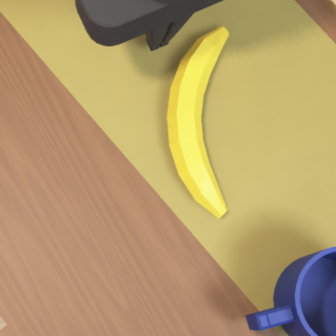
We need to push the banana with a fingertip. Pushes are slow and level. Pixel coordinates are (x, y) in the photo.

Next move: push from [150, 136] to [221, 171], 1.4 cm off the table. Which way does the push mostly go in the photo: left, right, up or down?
right

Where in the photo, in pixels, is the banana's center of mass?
[193, 117]

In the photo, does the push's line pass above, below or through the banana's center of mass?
Below it

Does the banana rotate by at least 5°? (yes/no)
yes
